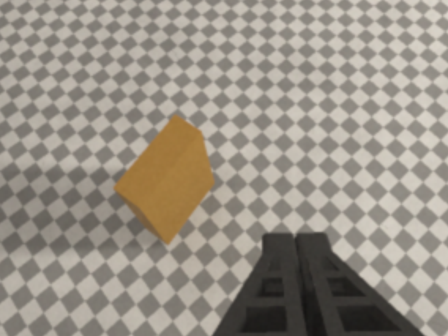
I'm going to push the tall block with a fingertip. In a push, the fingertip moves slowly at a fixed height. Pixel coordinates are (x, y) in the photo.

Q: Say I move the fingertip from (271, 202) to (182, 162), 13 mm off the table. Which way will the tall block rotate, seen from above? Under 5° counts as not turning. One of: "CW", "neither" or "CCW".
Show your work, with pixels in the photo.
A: In the photo, it goes mostly left.
The center of mass is at (171, 185). Projected to the push's height, it's at (178, 200).
The push's line passes above the center of mass.
Pushing left, above the center of mass, turns it counterclockwise.
Answer: CCW
